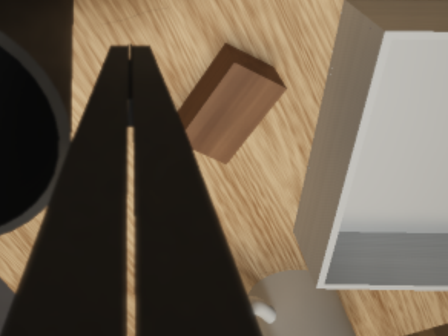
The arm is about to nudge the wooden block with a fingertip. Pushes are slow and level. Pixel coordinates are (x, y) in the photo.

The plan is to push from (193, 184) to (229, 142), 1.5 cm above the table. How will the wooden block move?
It slides, and turns counterclockwise by about 15° (seen from above).
